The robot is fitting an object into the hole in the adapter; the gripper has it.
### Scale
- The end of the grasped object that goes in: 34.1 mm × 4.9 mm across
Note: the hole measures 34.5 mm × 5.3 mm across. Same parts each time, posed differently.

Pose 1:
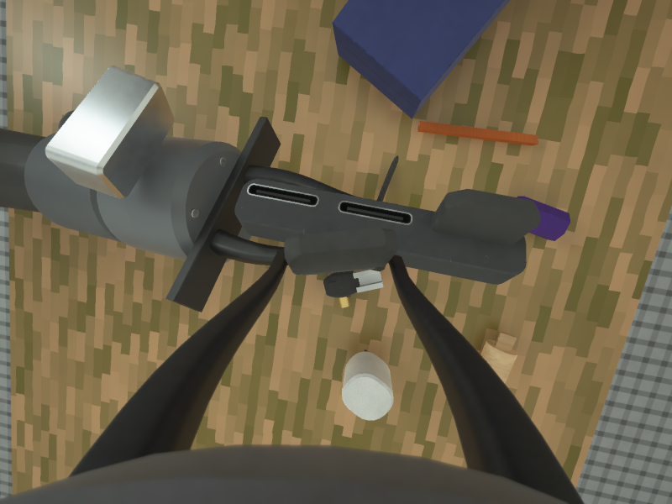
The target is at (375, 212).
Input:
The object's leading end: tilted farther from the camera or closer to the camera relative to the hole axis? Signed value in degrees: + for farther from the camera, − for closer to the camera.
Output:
6.6
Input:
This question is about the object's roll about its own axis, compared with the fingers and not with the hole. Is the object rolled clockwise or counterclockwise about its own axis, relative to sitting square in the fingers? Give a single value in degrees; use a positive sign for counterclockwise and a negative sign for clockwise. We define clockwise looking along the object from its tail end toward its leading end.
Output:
9.1
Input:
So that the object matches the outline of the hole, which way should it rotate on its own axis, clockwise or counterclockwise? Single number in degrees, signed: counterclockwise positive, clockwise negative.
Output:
-17.8
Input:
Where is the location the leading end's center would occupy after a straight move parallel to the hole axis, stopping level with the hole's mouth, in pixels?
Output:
(338, 268)

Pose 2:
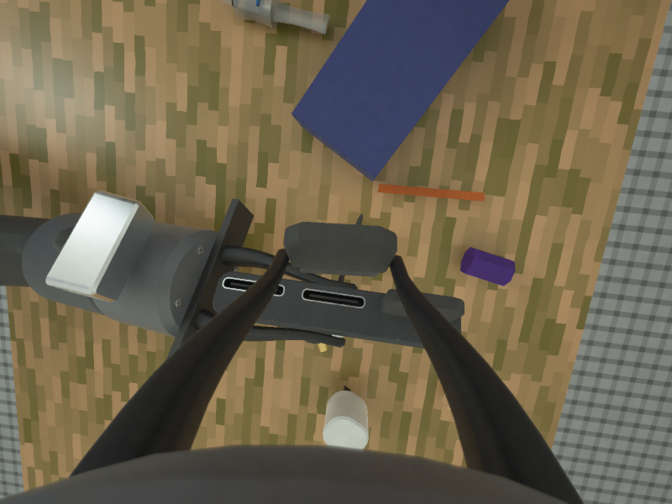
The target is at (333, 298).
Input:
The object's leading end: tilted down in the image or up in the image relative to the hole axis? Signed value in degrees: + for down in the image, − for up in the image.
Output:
0.0
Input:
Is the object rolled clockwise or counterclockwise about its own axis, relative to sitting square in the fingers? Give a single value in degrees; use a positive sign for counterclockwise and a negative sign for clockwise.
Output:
0.0
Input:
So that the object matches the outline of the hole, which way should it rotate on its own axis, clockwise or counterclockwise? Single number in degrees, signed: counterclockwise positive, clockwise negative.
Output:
-5.0
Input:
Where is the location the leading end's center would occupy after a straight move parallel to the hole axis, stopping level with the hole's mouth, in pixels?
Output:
(337, 293)

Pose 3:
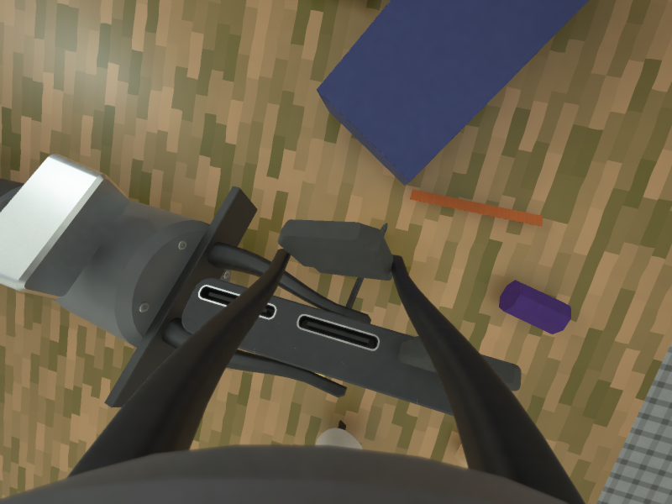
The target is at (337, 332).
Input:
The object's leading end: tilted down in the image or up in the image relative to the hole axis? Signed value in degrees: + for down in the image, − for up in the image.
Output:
4.7
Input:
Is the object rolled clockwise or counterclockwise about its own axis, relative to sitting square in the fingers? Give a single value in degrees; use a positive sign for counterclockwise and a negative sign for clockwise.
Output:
-10.9
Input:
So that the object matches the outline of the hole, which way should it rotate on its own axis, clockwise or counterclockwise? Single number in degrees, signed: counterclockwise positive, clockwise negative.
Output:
-2.8
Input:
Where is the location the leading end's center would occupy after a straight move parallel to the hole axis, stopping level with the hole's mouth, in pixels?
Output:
(352, 276)

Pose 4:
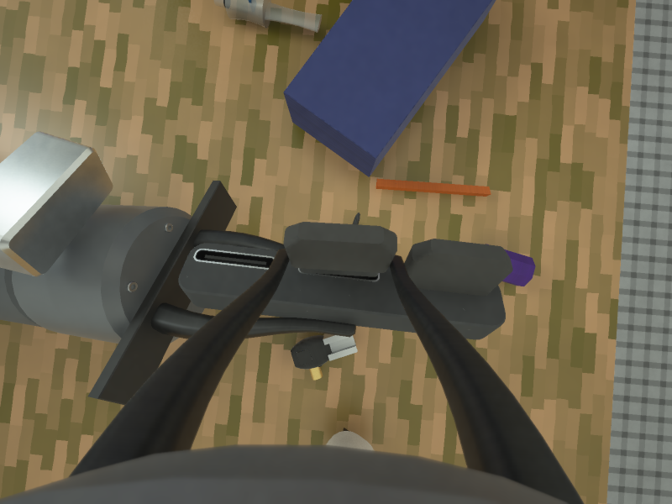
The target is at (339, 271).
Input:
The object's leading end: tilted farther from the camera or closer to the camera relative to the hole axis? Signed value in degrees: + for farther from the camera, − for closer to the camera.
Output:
12.5
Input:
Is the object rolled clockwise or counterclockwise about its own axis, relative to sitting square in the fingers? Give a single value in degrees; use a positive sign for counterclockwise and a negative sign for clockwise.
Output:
0.0
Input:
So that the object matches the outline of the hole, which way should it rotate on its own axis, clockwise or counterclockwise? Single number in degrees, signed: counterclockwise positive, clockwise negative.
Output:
-2.8
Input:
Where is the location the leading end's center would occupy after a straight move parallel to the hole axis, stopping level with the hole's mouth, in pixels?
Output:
(338, 271)
